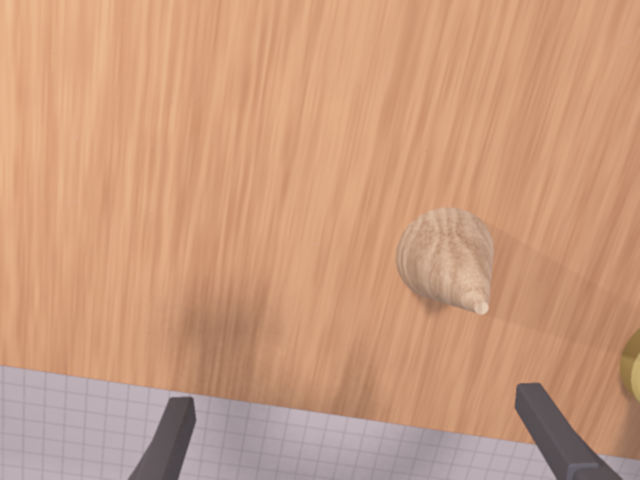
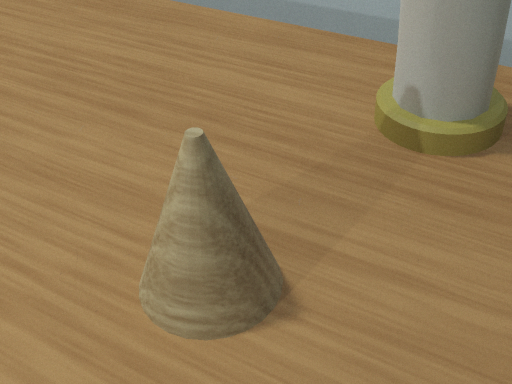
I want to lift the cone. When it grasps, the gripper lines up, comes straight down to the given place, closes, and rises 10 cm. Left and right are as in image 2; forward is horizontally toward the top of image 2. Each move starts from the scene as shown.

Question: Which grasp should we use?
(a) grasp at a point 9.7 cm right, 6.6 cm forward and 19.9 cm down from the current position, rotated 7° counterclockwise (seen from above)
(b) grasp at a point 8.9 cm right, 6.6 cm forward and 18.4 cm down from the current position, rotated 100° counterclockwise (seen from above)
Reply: (b)
